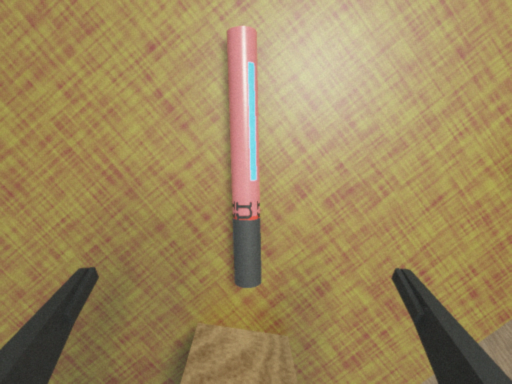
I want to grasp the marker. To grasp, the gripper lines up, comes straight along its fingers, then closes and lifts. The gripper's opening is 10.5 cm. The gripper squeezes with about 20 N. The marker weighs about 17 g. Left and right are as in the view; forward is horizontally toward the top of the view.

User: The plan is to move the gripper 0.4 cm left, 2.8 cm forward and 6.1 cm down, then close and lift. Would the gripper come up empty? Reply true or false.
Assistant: true

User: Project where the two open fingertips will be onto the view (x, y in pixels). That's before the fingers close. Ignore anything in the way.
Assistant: [143, 175] and [336, 177]
